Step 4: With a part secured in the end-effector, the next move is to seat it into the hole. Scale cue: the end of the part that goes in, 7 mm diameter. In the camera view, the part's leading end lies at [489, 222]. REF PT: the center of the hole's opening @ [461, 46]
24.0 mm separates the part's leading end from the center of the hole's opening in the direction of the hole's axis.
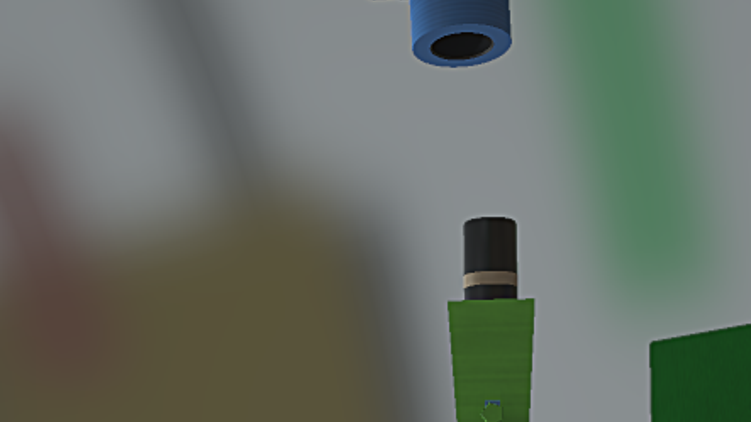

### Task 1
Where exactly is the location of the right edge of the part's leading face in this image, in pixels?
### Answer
[516, 221]
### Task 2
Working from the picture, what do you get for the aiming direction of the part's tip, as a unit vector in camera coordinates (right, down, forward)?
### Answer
[-0.01, -1.00, 0.03]
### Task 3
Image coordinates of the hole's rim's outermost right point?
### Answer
[491, 44]
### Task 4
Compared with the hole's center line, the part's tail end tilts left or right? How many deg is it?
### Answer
2 deg left
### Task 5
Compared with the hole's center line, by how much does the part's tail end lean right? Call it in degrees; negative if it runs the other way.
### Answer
-2
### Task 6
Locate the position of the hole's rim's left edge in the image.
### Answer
[432, 49]
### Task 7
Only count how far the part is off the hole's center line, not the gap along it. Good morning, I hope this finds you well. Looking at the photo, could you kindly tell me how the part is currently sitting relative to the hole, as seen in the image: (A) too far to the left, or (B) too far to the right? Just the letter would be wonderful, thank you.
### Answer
B
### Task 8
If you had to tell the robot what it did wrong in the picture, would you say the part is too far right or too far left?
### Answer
I'd say it's too far right.
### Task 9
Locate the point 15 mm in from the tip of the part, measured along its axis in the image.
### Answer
[491, 337]
